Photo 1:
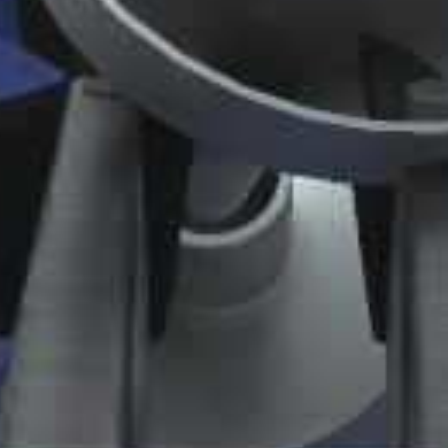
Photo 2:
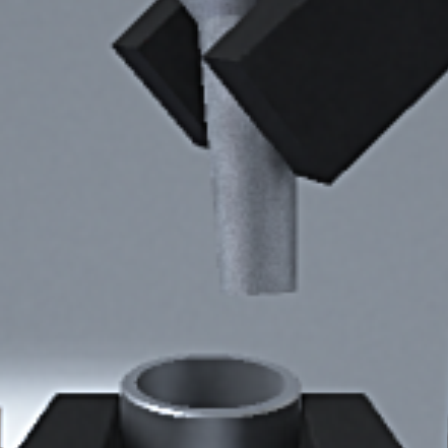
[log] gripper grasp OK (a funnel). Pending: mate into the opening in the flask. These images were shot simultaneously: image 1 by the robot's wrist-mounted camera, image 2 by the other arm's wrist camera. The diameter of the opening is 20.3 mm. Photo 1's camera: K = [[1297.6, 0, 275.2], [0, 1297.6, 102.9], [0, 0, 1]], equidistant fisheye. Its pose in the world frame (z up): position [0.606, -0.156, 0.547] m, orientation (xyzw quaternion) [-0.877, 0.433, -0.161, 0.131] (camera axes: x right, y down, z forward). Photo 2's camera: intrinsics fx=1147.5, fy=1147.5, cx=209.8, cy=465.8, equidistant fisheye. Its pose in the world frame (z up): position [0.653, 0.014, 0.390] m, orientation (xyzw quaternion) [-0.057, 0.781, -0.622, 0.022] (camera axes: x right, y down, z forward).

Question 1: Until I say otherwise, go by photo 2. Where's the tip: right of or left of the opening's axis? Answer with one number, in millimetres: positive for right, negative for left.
6.2
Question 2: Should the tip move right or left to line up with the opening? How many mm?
6.2 mm left
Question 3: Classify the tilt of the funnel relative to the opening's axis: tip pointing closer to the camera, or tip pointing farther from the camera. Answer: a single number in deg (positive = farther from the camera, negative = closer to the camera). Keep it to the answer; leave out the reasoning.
-11
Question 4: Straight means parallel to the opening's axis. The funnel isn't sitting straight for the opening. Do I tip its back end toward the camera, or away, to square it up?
Toward
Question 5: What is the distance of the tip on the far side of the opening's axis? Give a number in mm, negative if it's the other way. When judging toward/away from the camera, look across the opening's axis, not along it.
4.1
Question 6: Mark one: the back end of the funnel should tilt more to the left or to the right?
right
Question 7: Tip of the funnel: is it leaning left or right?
Right.
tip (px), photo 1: (211,184)
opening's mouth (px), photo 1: (211,172)
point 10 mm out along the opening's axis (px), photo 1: (209,141)
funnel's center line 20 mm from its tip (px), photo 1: (236,123)
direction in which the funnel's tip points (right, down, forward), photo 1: [-0.20, 0.43, 0.88]
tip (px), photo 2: (258,291)
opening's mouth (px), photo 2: (211,381)
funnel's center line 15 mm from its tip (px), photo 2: (254,180)
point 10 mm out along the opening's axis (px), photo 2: (212,310)
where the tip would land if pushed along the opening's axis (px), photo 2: (256,372)
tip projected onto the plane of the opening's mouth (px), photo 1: (214,217)
